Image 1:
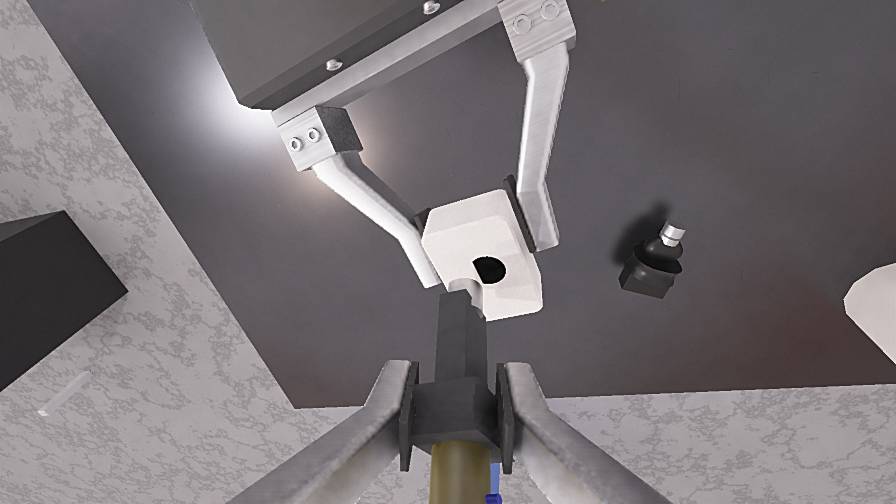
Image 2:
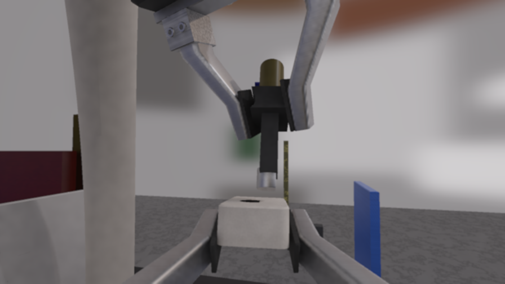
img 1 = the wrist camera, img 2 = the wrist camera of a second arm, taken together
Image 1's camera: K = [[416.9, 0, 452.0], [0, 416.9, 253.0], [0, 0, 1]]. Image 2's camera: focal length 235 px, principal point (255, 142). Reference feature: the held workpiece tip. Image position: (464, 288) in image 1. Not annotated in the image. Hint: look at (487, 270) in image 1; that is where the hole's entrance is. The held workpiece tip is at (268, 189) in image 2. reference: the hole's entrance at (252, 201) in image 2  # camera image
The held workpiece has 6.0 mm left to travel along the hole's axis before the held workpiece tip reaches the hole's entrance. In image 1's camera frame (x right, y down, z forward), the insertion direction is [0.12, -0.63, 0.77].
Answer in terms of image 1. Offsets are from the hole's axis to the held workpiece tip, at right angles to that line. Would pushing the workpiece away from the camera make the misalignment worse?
Yes
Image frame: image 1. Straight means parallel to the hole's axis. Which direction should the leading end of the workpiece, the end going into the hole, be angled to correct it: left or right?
right
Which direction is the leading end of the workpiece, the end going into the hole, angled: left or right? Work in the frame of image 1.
left
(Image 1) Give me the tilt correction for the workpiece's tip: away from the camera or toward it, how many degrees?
Away from the camera, 11°
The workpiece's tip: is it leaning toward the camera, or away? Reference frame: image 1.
toward
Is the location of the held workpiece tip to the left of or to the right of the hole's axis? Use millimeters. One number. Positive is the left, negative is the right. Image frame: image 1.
7
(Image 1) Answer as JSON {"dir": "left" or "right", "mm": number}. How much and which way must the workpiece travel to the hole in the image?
{"dir": "right", "mm": 7}
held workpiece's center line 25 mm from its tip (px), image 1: (462, 359)
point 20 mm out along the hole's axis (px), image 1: (483, 315)
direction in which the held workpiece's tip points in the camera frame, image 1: [0.03, -0.77, 0.63]
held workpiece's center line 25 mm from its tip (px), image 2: (269, 141)
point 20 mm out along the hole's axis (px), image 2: (253, 160)
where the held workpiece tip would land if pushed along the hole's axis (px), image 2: (268, 201)
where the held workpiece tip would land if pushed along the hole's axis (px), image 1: (465, 275)
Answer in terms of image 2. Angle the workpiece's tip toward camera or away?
away
